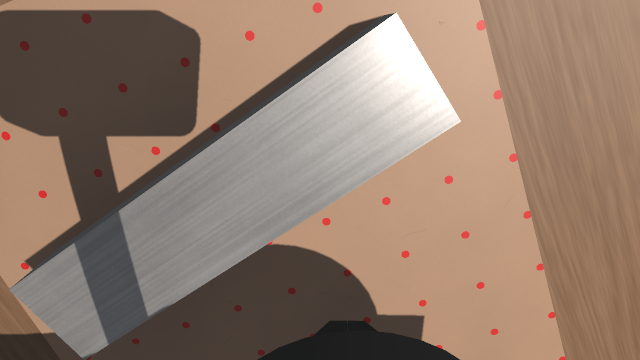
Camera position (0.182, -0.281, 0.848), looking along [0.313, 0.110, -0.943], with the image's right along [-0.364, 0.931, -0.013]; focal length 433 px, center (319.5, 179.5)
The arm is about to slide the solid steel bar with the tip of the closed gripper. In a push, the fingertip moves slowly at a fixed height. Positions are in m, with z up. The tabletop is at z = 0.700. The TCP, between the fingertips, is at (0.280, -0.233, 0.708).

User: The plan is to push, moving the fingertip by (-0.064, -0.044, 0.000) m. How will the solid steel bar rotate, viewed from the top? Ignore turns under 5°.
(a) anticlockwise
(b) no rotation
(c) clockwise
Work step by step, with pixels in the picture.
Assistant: The push goes from (347, 324) to (300, 133).
In the picture, it goes mostly up.
The center of mass is at (226, 196). Projected to the push's height, it's at (229, 191).
The push's line passes right of the center of mass.
Pushing up, right of the center of mass, turns it counterclockwise.
Answer: a

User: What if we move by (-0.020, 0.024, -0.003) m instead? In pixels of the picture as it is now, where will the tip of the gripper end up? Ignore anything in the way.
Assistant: (422, 298)

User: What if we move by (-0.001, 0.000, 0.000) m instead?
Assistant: (348, 322)

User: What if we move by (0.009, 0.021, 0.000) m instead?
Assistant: (386, 358)
